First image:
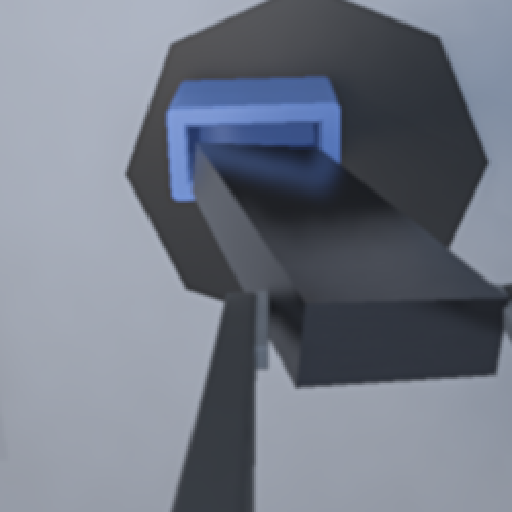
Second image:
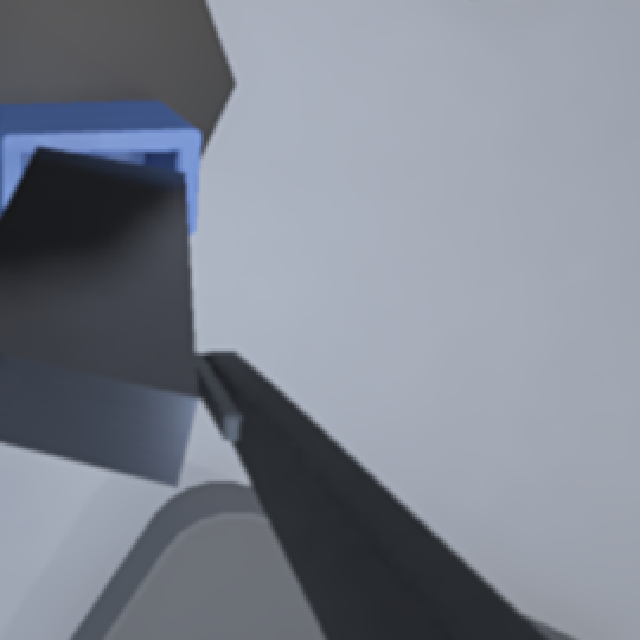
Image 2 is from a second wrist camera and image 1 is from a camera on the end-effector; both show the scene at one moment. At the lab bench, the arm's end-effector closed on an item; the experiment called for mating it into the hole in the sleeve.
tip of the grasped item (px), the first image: (256, 169)
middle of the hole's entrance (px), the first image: (254, 153)
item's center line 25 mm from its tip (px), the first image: (277, 193)
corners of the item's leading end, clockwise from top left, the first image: (195, 142), (318, 147), (313, 194), (191, 192)
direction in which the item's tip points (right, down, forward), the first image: [-0.28, -0.20, 0.94]
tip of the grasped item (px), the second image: (105, 185)
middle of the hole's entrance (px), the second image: (100, 186)
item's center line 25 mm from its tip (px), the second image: (98, 217)
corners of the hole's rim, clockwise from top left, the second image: (24, 156), (178, 151), (175, 215), (24, 220)
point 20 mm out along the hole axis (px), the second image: (115, 208)
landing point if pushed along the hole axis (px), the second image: (99, 177)
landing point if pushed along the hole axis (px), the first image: (256, 160)
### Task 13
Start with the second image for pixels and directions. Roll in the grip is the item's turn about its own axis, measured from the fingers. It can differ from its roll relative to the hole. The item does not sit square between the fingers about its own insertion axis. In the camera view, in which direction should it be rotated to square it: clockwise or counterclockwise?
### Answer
Counterclockwise
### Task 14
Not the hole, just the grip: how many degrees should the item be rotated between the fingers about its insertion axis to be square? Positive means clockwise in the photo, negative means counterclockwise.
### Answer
-8°
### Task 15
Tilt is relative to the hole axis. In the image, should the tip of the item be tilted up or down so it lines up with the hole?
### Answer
down
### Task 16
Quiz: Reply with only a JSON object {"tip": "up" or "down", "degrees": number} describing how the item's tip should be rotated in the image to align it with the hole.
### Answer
{"tip": "down", "degrees": 2}
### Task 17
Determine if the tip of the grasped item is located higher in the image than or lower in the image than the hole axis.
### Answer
higher
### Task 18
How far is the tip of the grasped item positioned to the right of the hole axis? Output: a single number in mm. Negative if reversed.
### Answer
-0.6
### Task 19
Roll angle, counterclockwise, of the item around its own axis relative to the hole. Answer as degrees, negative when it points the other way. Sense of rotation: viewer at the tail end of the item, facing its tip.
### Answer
-8
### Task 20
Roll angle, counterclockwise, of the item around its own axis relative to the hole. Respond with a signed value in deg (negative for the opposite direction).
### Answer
-8
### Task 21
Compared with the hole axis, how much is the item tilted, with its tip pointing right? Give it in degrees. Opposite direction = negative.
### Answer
15
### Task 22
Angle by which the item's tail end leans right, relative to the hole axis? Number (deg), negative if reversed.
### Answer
-15
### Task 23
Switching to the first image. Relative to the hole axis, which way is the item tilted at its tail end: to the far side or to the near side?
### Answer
near side
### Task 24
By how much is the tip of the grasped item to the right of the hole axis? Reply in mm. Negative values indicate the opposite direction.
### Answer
0.7
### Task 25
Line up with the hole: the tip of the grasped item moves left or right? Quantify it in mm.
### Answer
0.7 mm left
